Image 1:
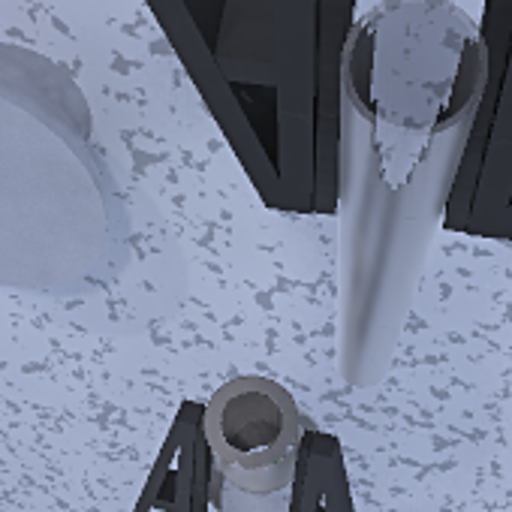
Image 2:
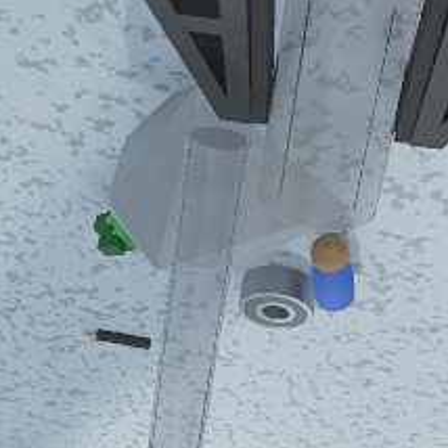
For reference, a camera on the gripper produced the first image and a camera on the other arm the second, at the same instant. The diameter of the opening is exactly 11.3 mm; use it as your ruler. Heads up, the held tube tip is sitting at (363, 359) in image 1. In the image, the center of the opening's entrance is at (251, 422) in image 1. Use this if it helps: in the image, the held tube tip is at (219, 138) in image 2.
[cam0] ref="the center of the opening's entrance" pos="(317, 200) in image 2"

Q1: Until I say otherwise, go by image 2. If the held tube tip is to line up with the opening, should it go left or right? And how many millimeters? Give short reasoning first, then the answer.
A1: Tip at (219, 138), opening at (317, 200)
Gap along the axis ≈ 0.6 mm
Pushed straight in, it lands at (220, 134)
Its miss has a component of 105.1 px left
Scale that way ≈ 6.49 px/mm
Offset = 105.1 / 6.49 = 16.2 mm
=> 16.2 mm right
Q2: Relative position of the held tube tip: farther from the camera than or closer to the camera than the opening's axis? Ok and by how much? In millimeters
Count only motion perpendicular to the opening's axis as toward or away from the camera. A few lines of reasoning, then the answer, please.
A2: Tip at (219, 138), opening at (317, 200)
Gap along the axis ≈ 0.6 mm
Pushed straight in, it lands at (220, 134)
Its miss has a component of 51.6 px farther from the camera
Scale that way ≈ 3.02 px/mm
Offset = 51.6 / 3.02 = 17.1 mm
=> 17.1 mm farther
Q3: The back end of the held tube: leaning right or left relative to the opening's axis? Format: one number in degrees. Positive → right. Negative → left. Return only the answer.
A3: -1
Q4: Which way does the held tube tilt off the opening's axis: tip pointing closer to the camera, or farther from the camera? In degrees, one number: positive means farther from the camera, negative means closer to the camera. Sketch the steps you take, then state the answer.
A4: Tip at (219, 138)
50 mm back along its center line: (183, 387)
If it were straight, that would be at (193, 374)
The difference has a component of 14.7 px closer to the camera
At about 3.51 px/mm, that's 14.7 / 3.51 = 4.2 mm
Its back end leans asin(4.2 / 50) = 5° that way, so its tip points farther from the camera
=> 5
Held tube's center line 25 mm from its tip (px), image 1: (367, 339)
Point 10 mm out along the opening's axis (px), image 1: (248, 412)
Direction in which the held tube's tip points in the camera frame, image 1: [0.06, 0.09, 0.99]
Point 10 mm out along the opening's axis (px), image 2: (307, 257)
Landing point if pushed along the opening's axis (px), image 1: (363, 359)
